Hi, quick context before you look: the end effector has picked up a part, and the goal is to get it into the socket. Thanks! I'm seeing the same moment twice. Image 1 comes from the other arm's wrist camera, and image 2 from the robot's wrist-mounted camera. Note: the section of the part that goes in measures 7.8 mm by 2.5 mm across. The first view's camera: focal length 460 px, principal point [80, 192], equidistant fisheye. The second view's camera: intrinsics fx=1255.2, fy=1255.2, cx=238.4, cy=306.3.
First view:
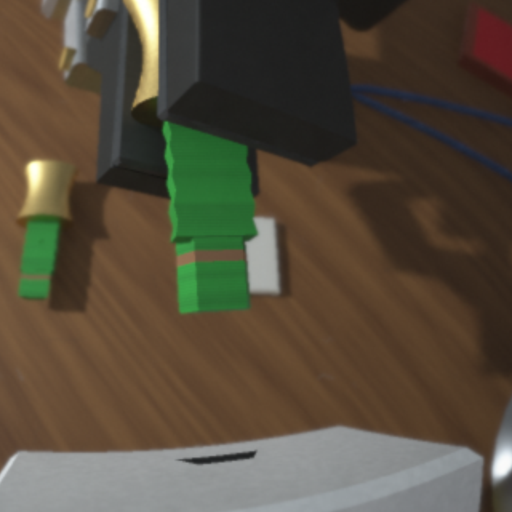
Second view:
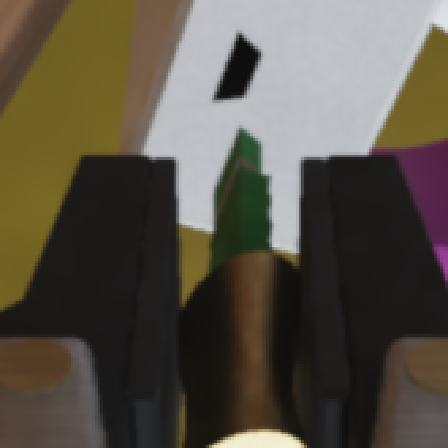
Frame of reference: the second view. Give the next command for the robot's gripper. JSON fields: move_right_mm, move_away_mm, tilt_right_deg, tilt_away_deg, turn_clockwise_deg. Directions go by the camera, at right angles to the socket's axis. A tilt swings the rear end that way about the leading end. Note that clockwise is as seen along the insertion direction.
{"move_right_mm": 0.0, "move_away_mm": 0.1, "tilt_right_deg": 0, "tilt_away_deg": 0, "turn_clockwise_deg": 0}
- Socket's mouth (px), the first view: [221, 458]
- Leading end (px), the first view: [219, 310]
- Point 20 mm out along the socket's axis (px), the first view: [215, 262]
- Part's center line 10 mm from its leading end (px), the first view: [212, 215]
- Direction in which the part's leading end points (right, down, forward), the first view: [0.00, 0.94, -0.34]
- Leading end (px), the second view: [239, 160]
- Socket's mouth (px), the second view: [239, 71]
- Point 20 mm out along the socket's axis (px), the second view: [239, 194]
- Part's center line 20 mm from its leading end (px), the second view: [239, 308]
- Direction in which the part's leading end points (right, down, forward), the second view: [0.00, -0.68, 0.73]
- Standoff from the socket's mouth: 15.1 mm
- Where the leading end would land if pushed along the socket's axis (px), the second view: [239, 70]
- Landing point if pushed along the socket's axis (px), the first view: [222, 458]

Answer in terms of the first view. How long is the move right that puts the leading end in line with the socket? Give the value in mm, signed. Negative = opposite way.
-0.1
